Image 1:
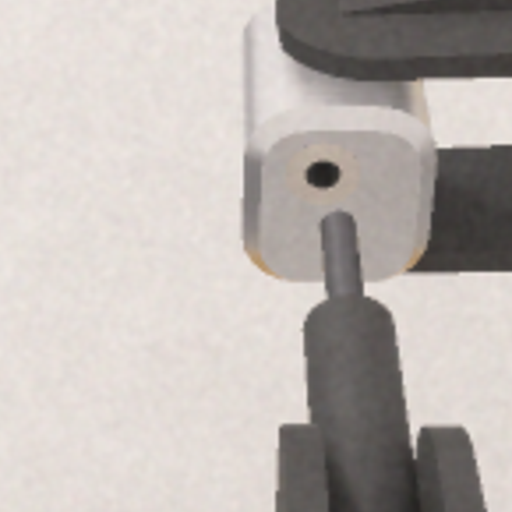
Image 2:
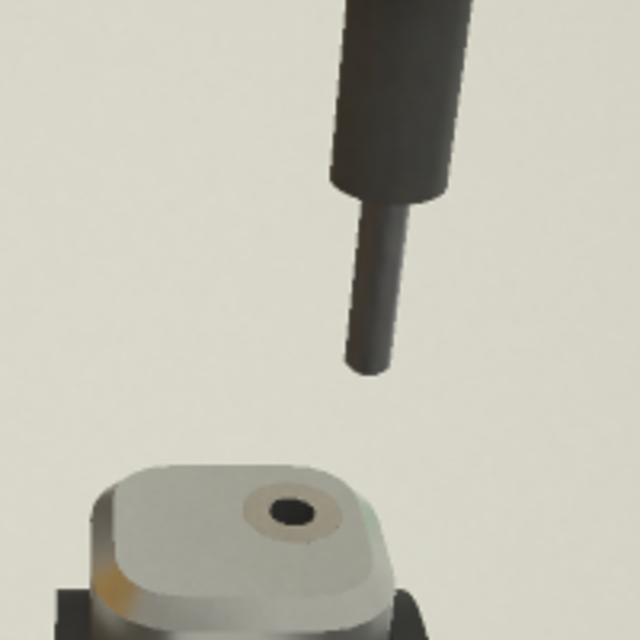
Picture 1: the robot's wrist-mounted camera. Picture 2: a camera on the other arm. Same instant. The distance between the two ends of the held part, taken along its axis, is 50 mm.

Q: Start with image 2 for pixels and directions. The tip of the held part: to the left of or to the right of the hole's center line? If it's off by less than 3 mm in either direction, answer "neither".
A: Right
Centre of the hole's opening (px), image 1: (322, 174)
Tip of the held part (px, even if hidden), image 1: (337, 221)
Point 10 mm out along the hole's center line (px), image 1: (327, 225)
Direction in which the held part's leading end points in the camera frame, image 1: [-0.01, -0.56, 0.83]
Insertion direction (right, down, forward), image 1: [-0.01, -0.56, 0.83]
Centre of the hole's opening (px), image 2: (292, 512)
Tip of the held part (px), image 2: (366, 367)
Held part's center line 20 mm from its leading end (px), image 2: (390, 158)
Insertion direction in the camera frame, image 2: [0.00, 0.87, 0.50]
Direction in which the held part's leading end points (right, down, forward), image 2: [0.00, 0.87, 0.50]
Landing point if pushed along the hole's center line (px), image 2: (349, 515)
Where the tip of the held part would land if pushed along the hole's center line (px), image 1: (328, 138)
